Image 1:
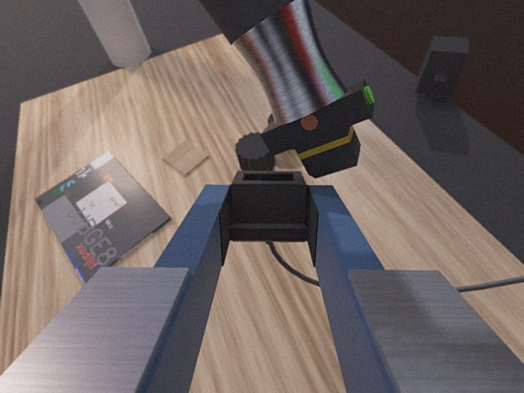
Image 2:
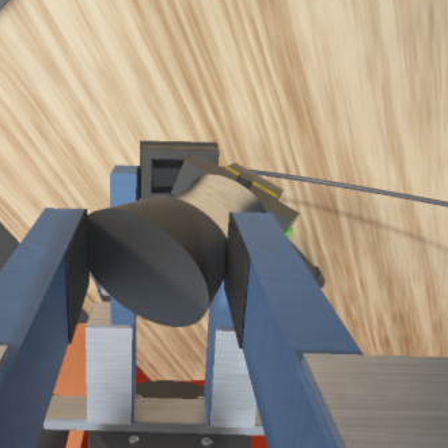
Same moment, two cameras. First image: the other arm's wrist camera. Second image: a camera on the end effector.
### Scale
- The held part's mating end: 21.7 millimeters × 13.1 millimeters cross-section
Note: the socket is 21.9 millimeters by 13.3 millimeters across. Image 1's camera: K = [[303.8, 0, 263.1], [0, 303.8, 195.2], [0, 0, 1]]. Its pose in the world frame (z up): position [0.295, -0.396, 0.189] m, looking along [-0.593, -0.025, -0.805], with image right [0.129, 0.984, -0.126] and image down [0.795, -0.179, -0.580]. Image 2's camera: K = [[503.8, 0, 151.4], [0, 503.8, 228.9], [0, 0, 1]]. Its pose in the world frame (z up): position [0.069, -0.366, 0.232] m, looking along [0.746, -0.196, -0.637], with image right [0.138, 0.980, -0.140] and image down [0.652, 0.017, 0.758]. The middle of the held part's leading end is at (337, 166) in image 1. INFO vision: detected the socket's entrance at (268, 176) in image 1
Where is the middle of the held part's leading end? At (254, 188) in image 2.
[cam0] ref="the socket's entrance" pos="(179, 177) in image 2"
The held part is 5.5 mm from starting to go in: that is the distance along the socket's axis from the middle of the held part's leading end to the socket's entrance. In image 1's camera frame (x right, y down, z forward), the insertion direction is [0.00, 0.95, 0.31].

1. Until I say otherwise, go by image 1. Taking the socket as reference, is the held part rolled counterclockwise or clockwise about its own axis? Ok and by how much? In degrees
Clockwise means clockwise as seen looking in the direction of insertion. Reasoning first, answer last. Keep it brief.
Across its tip, its midline runs from (318, 172) to (358, 159)
Matched to the socket, that would run from (317, 176) to (357, 156)
So it's rolled about 23° clockwise
So: Clockwise, 23°
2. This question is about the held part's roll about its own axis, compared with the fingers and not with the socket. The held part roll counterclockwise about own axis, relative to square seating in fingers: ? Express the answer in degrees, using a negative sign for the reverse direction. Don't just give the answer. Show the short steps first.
Across its tip, its midline runs from (318, 172) to (358, 159)
Square in the fingers, that would run from (317, 175) to (357, 156)
So it's rolled about 21° clockwise
So: -21
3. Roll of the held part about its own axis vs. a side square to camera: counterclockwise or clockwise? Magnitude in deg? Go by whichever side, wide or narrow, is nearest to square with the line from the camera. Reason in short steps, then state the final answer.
Across its tip, its midline runs from (318, 172) to (358, 159)
Square to the camera, that would run from (317, 175) to (358, 156)
So it's rolled about 19° clockwise
So: Clockwise, 19°
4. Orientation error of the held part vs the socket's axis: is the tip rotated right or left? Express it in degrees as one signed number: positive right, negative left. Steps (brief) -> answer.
Tip at (337, 166)
50 mm back along its center line: (283, 53)
If it were straight, that would be at (347, 35)
The difference has a component of 64.0 px left
At about 2.73 px/mm, that's 64.0 / 2.73 = 23.4 mm
Its back end leans asin(23.4 / 50) = 28° that way, so its tip points right
So: 28
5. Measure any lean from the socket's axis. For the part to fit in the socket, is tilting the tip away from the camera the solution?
No
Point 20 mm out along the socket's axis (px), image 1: (269, 130)
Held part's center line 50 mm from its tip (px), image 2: (200, 225)
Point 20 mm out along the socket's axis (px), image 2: (181, 184)
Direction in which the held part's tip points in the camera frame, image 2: [0.50, -0.30, 0.81]
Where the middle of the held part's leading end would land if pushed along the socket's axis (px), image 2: (251, 186)
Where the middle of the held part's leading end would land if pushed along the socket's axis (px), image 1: (336, 178)
